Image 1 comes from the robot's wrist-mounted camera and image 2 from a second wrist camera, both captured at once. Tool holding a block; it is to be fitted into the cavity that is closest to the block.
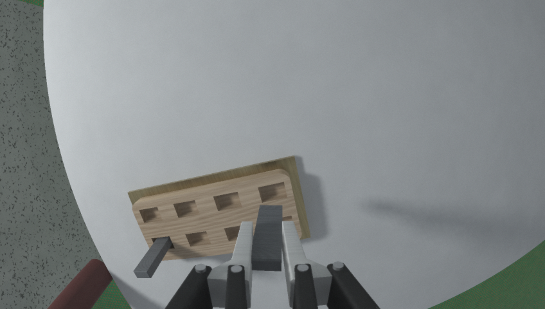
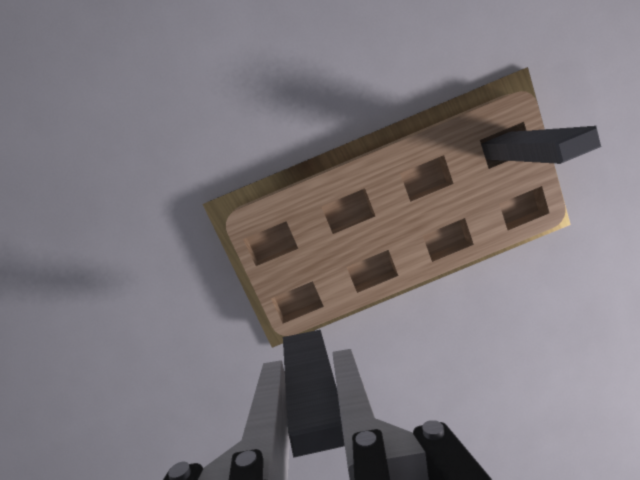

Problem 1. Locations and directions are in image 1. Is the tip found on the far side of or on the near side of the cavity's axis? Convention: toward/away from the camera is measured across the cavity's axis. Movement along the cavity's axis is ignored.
Near side
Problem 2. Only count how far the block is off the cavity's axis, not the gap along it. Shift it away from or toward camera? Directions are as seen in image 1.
Away
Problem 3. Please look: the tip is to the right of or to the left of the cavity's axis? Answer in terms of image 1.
Left
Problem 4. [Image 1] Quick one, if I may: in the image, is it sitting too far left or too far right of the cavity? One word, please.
left
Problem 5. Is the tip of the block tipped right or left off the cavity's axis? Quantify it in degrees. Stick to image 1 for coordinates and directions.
Right, 3 degrees
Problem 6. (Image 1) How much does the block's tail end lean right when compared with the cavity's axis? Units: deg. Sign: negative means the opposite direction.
-3
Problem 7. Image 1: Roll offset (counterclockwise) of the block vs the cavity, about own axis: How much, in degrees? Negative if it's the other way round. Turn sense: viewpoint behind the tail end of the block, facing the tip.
-13
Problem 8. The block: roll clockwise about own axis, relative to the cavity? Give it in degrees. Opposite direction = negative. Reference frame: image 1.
+13
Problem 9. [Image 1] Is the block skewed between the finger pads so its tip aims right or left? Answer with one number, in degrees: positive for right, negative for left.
+4
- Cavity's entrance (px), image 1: (272, 192)
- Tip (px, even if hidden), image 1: (271, 209)
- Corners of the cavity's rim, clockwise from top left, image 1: (257, 187), (283, 181), (287, 197), (262, 202)
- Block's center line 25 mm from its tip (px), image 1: (269, 228)
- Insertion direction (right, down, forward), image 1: [0.00, -0.24, 0.97]
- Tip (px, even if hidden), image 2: (303, 341)
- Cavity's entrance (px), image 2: (297, 302)
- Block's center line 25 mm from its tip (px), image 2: (308, 371)
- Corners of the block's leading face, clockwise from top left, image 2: (284, 337), (318, 330), (321, 344), (287, 351)
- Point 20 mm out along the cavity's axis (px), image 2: (298, 318)
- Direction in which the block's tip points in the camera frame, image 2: [-0.11, -0.20, 0.97]
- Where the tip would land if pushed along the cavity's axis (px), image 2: (300, 306)
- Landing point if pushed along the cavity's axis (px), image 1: (271, 189)
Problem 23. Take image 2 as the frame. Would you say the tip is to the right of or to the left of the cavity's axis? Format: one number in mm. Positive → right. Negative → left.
+1.6
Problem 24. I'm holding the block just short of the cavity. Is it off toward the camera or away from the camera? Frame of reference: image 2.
It's off away from the camera.
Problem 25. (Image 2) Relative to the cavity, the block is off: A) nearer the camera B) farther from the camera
B
